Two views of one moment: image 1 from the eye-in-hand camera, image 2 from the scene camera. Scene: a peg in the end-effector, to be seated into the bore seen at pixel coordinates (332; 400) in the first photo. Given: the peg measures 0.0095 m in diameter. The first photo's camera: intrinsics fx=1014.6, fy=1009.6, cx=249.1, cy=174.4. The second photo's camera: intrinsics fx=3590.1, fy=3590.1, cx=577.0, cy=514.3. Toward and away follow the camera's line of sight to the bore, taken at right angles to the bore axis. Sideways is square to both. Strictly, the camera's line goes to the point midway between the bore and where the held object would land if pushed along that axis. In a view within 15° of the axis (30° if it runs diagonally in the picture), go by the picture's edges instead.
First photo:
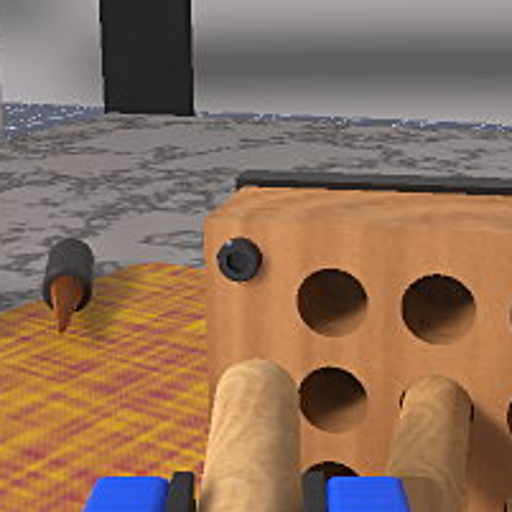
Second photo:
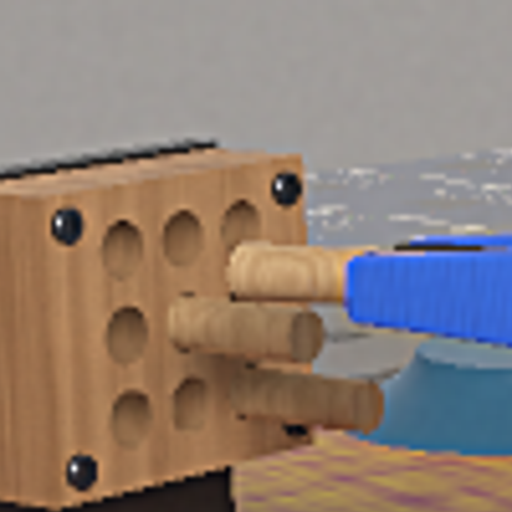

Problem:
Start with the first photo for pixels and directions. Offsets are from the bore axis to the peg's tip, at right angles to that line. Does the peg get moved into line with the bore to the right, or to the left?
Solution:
right
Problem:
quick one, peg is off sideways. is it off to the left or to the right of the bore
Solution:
to the left
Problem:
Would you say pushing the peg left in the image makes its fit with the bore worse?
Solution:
Yes
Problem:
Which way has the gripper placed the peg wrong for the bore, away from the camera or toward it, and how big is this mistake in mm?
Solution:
Toward the camera, 11.3 mm.
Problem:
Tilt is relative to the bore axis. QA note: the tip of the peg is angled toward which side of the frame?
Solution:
Left
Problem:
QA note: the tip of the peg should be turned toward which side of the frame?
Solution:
Right
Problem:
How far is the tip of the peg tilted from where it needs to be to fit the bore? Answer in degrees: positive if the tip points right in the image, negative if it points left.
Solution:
-11.5°
